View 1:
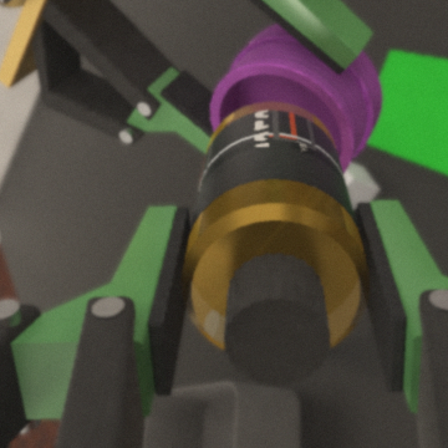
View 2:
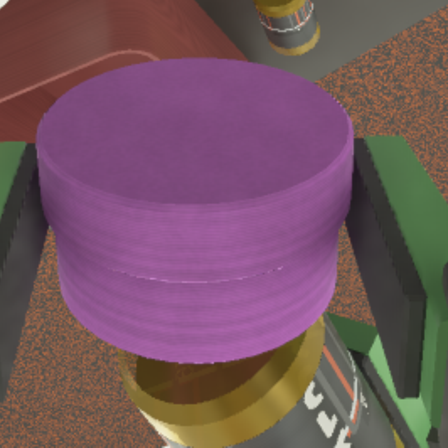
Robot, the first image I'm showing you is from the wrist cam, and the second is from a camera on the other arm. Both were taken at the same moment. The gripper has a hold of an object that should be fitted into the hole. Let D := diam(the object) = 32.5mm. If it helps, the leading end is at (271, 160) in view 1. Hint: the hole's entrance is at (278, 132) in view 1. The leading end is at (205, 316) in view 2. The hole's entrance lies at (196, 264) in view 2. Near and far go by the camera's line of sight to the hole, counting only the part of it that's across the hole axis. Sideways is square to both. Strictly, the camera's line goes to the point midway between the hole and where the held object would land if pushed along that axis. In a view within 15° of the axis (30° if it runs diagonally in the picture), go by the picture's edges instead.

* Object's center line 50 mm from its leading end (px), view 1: (275, 279)
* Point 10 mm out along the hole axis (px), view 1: (263, 153)
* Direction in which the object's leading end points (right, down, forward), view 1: [0.02, -0.35, 0.94]
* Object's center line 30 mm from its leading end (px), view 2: (278, 420)
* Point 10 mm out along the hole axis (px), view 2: (198, 320)
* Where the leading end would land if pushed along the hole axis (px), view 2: (204, 254)
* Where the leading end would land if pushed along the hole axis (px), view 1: (288, 136)

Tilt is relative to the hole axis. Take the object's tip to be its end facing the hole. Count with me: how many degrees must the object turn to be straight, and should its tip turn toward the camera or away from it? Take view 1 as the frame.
23 degrees, toward the camera.

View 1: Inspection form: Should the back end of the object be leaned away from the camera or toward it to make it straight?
The back end should be leaned 23° away from the camera.

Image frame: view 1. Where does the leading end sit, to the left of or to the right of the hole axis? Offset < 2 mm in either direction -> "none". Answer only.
Right

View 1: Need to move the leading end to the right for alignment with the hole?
No

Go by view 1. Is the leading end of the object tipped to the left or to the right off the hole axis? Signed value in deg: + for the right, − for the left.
-14

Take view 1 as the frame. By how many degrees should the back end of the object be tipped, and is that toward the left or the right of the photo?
14°, toward the left.

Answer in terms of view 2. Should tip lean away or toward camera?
away

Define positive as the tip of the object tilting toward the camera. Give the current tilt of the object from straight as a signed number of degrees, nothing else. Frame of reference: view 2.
12

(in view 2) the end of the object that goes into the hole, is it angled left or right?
left

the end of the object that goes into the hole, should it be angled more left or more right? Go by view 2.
right
